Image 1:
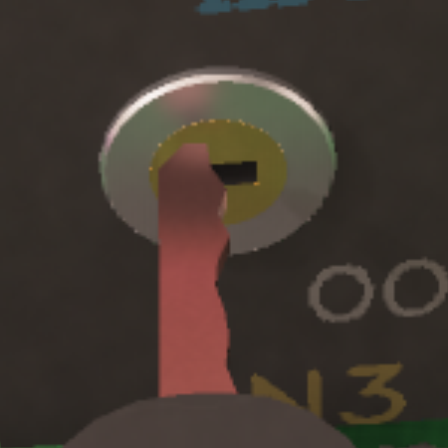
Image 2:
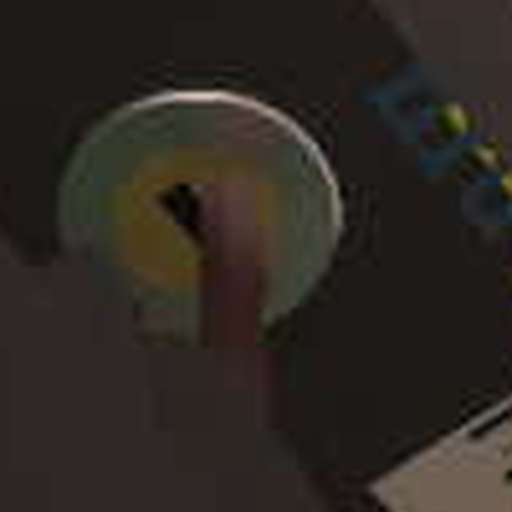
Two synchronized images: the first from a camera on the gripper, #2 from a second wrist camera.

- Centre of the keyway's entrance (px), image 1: [218, 174]
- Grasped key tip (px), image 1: [195, 152]
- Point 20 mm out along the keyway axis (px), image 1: [225, 347]
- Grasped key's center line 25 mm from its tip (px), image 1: [202, 383]
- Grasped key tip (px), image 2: [238, 187]
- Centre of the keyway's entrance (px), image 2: [198, 222]
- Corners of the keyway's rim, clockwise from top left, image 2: [155, 198], [183, 179], [240, 245], [212, 264]
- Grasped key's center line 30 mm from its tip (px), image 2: [239, 448]
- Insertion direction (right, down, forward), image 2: [-0.01, -0.30, 0.95]
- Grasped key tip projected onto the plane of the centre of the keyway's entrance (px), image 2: [238, 169]
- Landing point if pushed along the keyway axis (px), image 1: [194, 132]
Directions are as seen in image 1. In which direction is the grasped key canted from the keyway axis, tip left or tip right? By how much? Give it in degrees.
0.0°
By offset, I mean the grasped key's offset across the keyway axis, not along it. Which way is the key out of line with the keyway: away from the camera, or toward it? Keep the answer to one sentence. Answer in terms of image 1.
It is out of line toward the camera.
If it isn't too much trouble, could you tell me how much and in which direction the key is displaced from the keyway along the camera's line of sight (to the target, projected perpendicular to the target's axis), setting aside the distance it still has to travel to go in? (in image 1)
4.9 mm toward the camera
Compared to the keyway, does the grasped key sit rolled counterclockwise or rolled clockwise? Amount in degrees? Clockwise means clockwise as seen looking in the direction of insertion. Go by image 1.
Clockwise, 3.5°
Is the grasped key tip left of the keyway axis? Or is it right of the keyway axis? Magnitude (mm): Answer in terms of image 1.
Left, 1.9 mm
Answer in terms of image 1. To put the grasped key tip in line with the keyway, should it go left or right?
Right
